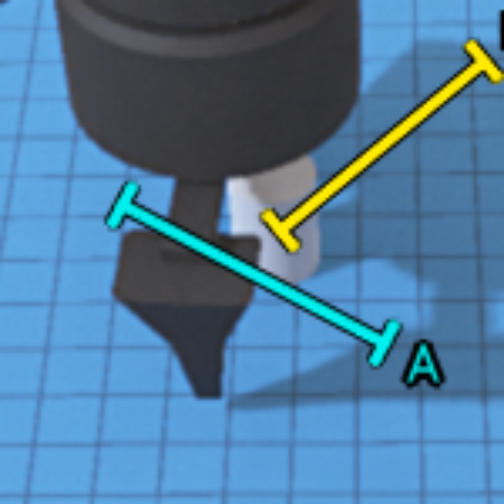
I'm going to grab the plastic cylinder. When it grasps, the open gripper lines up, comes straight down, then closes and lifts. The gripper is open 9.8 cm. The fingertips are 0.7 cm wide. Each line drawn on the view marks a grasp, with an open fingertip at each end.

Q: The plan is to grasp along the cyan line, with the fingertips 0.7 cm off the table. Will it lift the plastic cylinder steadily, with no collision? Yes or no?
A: No
